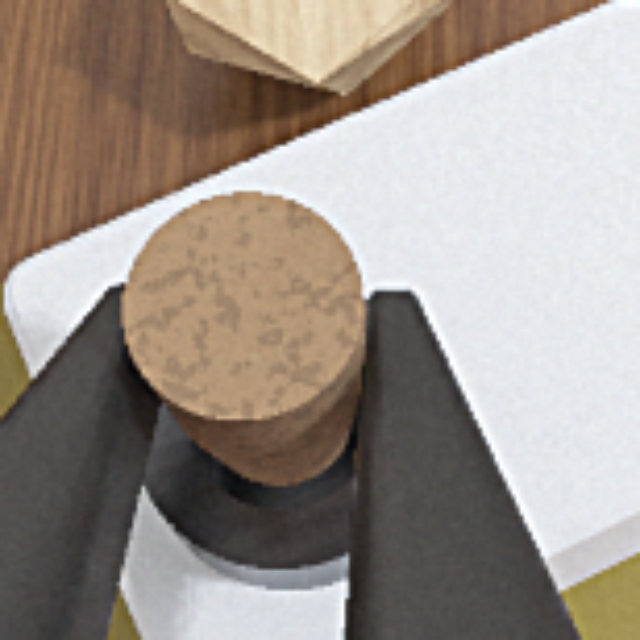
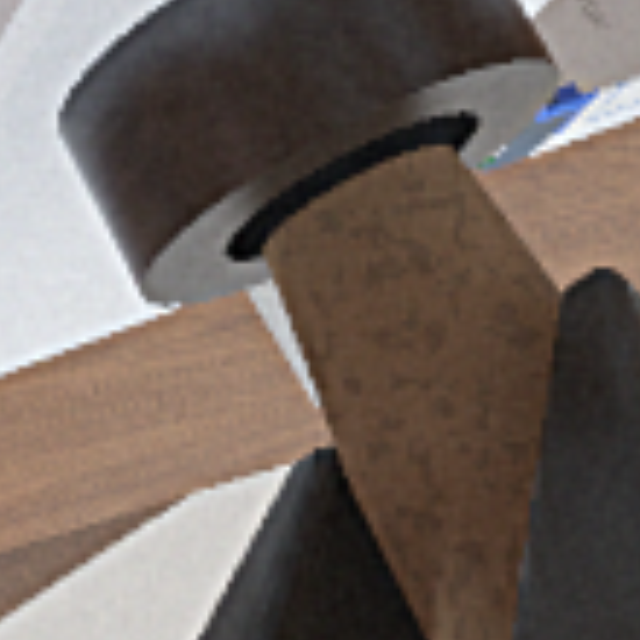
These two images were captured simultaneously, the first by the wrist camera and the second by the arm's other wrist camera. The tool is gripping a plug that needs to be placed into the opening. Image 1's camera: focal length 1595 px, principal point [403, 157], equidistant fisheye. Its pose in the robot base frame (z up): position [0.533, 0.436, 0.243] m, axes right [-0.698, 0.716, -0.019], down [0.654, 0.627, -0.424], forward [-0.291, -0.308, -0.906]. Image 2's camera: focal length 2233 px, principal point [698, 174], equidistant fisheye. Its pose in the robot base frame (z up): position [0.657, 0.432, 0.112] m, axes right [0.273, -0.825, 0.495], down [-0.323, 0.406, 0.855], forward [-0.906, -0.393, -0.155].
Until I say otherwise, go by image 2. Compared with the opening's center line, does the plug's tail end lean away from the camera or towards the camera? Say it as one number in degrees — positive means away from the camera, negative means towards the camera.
0.0

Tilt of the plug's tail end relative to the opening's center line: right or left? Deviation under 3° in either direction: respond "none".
none
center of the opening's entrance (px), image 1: [281, 419]
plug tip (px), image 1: [280, 416]
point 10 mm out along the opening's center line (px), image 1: [272, 392]
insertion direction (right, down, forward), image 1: [0.02, 0.42, 0.91]
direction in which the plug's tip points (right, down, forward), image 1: [0.02, 0.42, 0.91]
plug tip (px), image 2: [359, 202]
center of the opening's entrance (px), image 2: [353, 188]
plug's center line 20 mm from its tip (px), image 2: [498, 455]
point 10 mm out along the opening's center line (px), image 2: [421, 313]
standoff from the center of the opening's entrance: 1.1 mm
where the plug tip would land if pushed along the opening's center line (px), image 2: [352, 188]
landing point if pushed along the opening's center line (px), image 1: [281, 419]
